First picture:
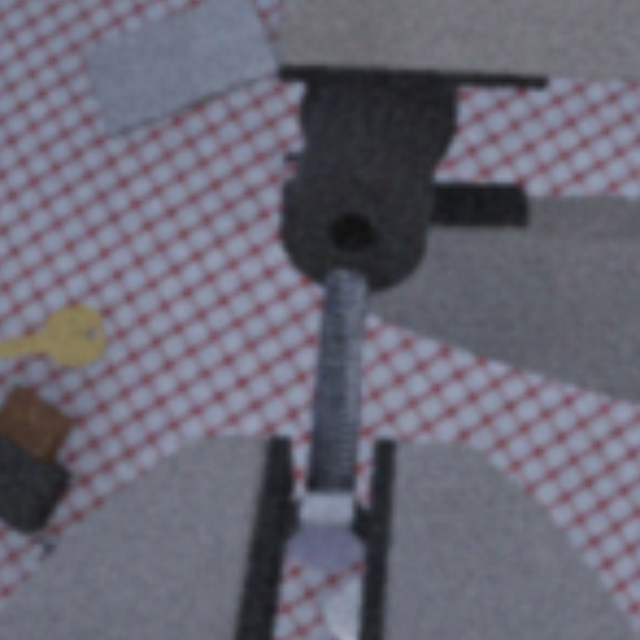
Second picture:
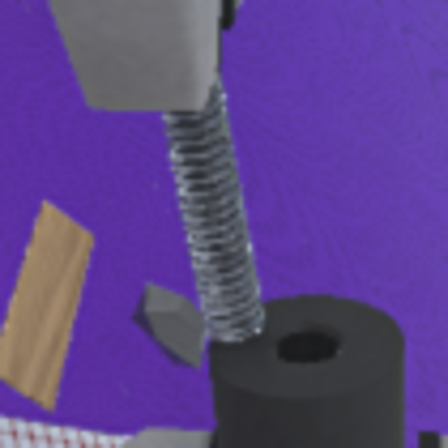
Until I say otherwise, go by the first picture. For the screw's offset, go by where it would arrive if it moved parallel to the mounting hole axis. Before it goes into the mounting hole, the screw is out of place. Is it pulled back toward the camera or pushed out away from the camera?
Pushed out
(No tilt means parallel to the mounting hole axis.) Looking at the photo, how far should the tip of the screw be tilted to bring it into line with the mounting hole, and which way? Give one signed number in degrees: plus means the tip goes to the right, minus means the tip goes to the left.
5°
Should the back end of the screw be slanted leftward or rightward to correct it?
It should be slanted leftward.
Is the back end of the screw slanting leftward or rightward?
It slants rightward.
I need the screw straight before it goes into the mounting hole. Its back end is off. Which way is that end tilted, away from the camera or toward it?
Away from the camera.
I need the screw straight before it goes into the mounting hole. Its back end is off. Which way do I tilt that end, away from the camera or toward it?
Toward the camera.
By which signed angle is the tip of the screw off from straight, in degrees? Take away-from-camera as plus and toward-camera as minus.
-4°
